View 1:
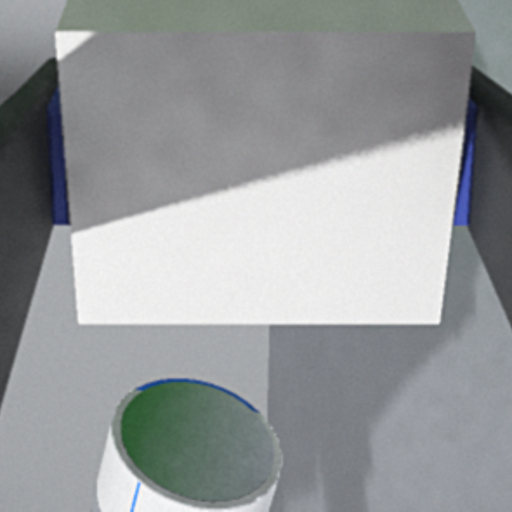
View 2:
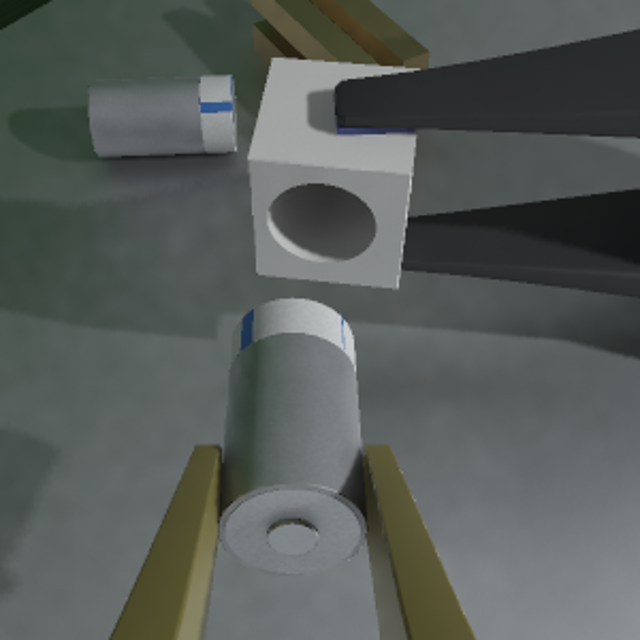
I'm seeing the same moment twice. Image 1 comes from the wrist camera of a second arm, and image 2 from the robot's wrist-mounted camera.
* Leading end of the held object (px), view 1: [197, 436]
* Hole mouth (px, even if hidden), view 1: [244, 211]
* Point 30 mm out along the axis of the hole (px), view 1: [241, 383]
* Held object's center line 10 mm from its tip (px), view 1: [183, 490]
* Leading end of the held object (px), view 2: [292, 346]
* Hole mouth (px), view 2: [321, 225]
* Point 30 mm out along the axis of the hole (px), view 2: [304, 322]
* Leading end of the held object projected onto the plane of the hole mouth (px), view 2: [318, 205]
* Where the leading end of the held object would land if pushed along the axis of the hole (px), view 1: [194, 207]
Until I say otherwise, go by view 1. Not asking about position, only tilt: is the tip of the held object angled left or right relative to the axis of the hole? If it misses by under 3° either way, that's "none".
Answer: Right
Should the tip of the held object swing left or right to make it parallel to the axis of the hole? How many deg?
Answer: 13.2° left
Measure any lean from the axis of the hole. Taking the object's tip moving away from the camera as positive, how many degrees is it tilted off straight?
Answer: 8.5°
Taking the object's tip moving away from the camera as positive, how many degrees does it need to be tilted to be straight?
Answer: -8.5°
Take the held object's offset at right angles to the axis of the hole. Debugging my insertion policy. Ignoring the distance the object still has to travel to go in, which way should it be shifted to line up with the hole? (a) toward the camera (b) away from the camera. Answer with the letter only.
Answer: a
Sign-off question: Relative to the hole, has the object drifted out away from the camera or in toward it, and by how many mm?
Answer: Out away from the camera, 0.9 mm
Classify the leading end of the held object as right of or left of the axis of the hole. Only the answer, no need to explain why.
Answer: Left
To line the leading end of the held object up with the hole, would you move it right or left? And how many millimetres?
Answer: 6.4 mm right
